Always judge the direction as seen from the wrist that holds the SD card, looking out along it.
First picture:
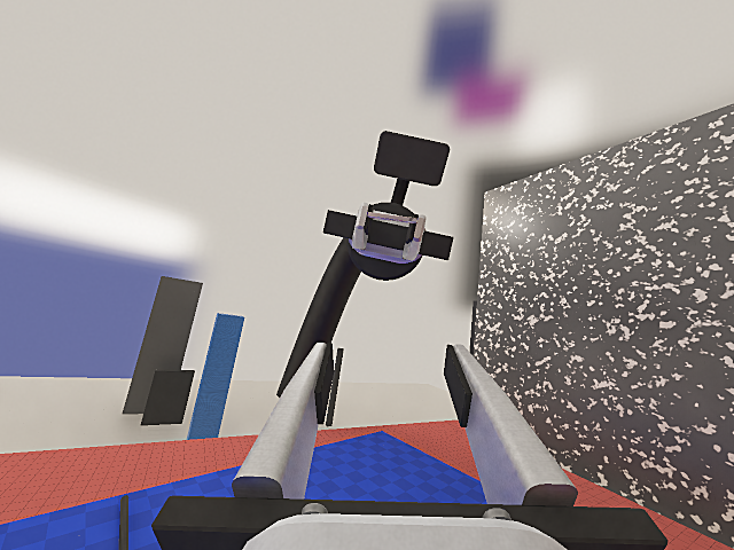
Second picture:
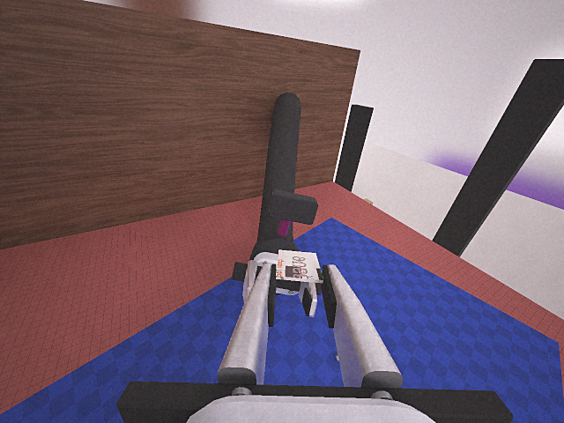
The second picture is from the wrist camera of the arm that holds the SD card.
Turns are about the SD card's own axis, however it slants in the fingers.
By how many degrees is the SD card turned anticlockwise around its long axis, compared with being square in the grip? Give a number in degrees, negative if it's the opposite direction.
-5
